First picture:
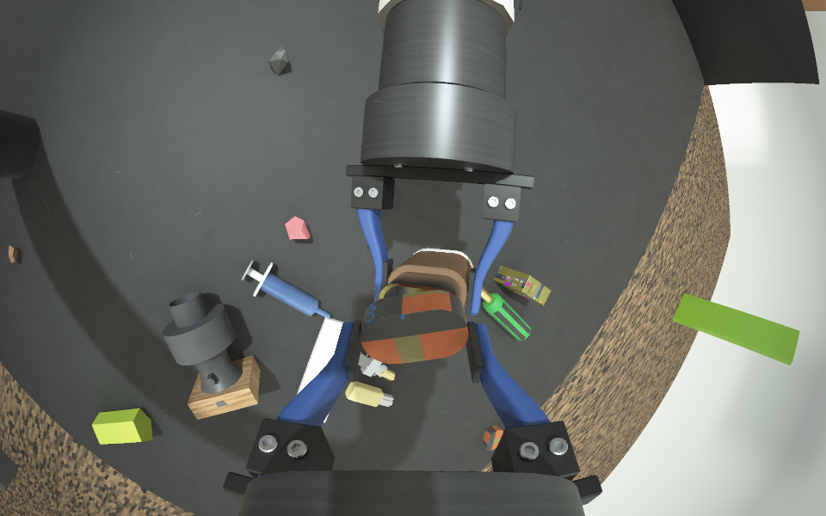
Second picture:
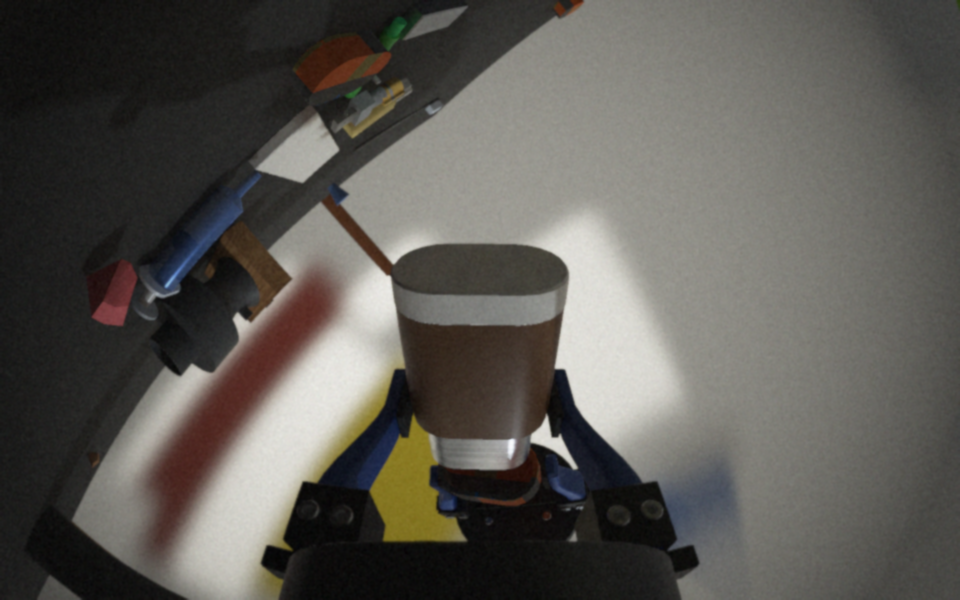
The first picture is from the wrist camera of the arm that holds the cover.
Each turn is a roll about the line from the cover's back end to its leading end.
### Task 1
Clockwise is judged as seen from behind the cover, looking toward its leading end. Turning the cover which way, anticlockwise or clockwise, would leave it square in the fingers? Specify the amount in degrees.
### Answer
12° clockwise
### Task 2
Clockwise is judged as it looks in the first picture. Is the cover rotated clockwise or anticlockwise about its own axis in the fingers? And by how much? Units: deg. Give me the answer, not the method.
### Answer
12° anticlockwise
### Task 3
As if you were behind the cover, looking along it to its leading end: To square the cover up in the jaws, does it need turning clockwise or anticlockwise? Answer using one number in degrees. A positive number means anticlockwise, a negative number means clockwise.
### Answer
-12
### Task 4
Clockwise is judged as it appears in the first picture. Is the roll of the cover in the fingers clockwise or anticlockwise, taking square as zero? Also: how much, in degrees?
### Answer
12° anticlockwise
